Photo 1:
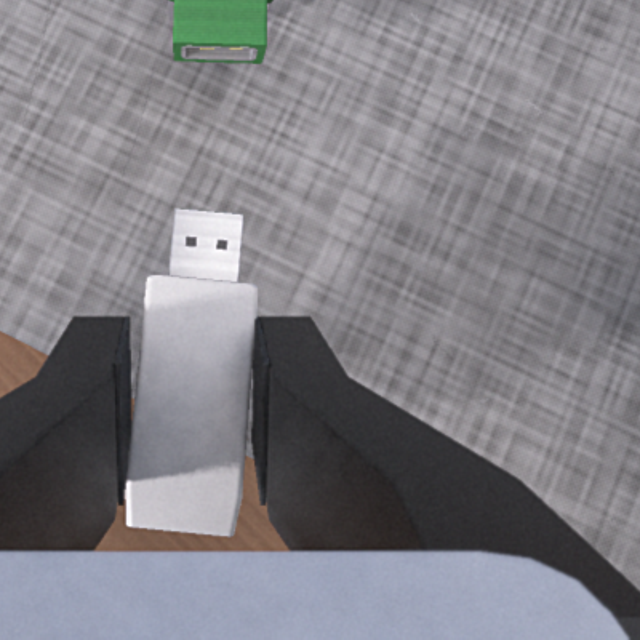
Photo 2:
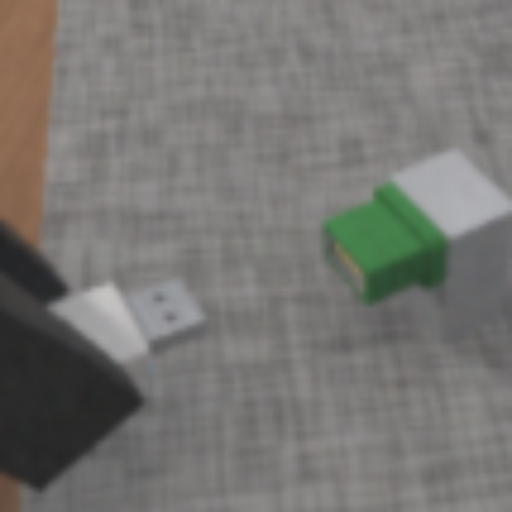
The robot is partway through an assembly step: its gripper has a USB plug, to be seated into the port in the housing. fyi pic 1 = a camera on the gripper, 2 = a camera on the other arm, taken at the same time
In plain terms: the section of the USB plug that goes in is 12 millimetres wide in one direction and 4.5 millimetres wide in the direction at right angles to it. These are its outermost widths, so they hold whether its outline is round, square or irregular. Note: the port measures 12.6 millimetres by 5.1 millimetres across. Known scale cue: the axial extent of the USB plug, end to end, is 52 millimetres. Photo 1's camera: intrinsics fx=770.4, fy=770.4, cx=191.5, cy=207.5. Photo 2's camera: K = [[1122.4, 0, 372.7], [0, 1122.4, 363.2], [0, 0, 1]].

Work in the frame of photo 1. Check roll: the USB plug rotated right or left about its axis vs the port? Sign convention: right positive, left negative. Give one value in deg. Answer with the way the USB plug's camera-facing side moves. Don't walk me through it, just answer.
0
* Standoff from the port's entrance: 31 mm
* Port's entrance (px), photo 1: (218, 53)
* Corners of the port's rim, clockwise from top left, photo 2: (328, 235), (362, 274), (362, 292), (328, 254)
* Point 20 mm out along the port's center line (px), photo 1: (216, 156)
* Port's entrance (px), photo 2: (345, 264)
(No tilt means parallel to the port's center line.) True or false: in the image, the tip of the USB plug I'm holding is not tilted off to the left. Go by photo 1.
True
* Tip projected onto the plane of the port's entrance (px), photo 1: (213, 43)
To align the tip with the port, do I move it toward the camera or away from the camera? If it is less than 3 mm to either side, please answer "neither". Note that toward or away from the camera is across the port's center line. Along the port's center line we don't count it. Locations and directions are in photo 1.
Away
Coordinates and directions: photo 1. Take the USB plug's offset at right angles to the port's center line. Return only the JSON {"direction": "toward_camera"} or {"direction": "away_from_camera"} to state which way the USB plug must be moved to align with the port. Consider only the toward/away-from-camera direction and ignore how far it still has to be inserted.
{"direction": "away_from_camera"}
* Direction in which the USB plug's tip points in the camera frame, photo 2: [0.88, -0.36, 0.31]
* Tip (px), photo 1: (209, 212)
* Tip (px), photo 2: (195, 305)
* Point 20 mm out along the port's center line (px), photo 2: (254, 303)
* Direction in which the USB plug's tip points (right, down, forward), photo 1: [0.09, -0.98, 0.17]
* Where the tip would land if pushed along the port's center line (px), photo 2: (341, 242)
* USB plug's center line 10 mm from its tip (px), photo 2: (144, 324)
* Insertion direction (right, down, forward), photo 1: [0.03, -0.98, 0.17]
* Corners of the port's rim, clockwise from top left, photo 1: (185, 47), (253, 49), (251, 59), (185, 57)
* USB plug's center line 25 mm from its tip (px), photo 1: (195, 357)
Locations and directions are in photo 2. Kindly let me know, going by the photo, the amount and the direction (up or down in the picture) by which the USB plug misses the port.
Up, 4 mm
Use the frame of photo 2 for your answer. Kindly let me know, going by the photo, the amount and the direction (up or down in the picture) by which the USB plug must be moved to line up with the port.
Down, 4 mm
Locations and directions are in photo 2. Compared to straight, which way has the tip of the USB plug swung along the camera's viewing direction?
Toward the camera
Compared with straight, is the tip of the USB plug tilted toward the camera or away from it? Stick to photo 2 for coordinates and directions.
The tip is tilted 2° toward the camera.
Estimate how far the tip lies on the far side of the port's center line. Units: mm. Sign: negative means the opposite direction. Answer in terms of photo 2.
-3
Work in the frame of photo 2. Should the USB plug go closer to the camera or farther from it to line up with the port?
Farther
